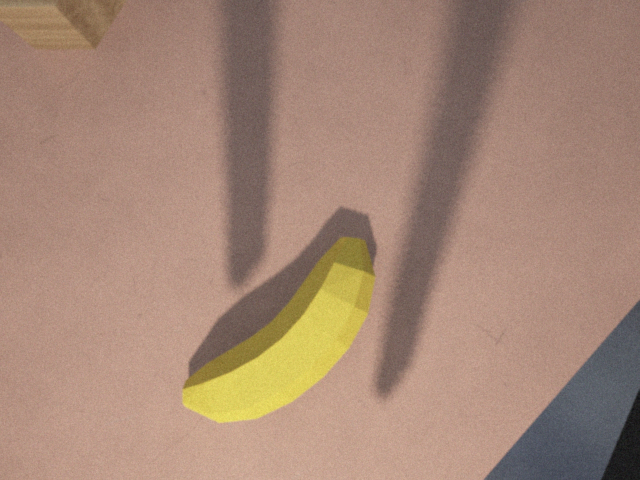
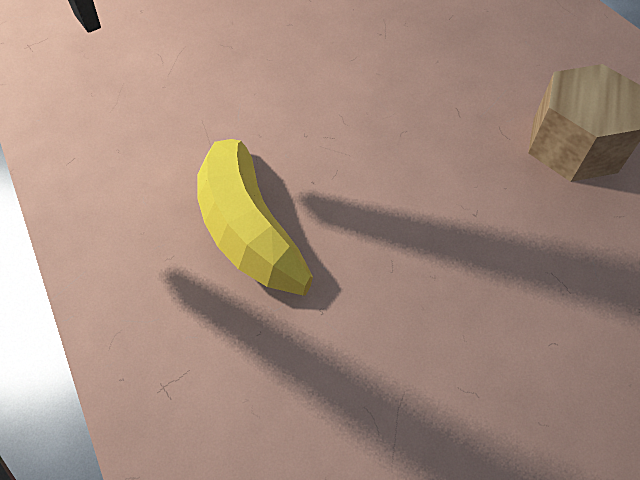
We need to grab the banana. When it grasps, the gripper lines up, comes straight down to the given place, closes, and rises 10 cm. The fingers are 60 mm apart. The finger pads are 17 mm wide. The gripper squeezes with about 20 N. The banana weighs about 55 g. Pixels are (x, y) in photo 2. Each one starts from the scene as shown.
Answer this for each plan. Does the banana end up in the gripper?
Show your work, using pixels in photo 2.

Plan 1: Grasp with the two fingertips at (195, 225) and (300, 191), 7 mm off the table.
Way in: clear.
The fingers overlap it by 21 mm from their tips.
Width at the pads: 32 mm
Once gripped, the pads press on it head-on.
Weight: about 55 g
Center of mass: (242, 210), 5 mm horizontally from the middle of where it's gripped
The pads can hold that.
Answer: Yes.

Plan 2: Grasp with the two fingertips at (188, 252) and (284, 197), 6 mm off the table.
Way in: clear.
The fingers overlap it by 22 mm from their tips.
Width at the pads: 35 mm
Once gripped, the pads press on it about 5° from head-on.
Weight: about 55 g
Center of mass: (242, 210), 4 mm horizontally from the middle of where it's gripped
The pads can hold that.
Answer: Yes.

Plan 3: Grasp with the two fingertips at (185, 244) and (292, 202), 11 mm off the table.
Way in: clear.
The fingers overlap it by 17 mm from their tips.
Width at the pads: 33 mm
Once gripped, the pads press on it about 5° from head-on.
Weight: about 55 g
Center of mass: (242, 210), 6 mm horizontally from the middle of where it's gripped
The pads can hold that.
Answer: Yes.

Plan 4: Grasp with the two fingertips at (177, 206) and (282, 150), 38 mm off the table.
Way in: clear.
Between the pads: nothing. They close 9 mm short of it.
Answer: No.

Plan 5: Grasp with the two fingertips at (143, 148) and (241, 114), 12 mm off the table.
Way in: clear.
Between the pads: nothing. They close 7 mm to the side of it.
Answer: No.
